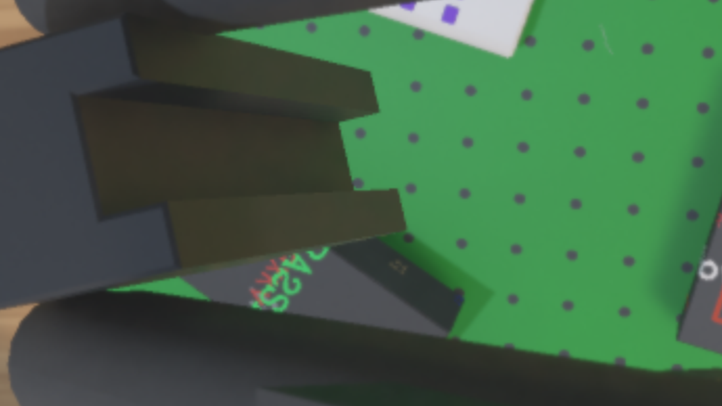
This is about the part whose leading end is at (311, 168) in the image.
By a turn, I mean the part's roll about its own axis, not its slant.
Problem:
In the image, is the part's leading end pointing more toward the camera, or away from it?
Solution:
Away
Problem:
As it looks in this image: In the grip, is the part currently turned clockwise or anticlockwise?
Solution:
Anticlockwise
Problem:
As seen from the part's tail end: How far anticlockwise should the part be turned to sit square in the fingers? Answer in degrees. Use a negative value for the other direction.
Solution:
-13.0
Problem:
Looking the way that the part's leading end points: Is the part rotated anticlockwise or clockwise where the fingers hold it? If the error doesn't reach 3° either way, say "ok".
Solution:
Anticlockwise
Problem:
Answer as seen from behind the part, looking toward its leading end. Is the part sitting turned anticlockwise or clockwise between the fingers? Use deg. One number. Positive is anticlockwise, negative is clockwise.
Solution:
13.0
